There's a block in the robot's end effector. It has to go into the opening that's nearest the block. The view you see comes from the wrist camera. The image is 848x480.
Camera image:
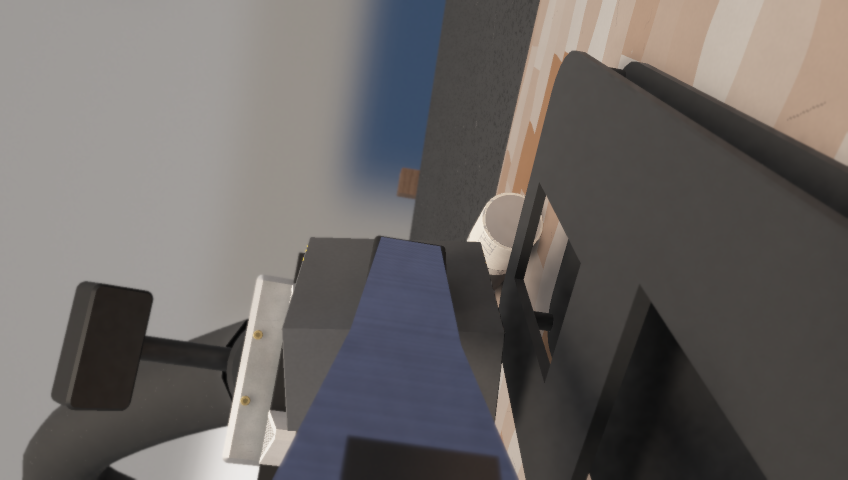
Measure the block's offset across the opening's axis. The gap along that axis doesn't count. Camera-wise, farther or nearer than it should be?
Farther

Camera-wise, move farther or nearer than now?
Nearer

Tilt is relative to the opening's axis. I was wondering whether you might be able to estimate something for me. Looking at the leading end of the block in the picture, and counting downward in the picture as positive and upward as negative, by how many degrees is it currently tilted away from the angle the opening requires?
-7°

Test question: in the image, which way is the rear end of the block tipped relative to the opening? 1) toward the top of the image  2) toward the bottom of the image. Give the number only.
2

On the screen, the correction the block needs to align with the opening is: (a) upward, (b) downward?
(a) upward

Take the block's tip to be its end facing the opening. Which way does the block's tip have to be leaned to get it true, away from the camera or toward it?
Away

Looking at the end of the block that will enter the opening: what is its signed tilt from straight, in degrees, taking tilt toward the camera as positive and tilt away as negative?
2°

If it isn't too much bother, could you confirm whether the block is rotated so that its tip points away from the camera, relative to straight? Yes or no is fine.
No
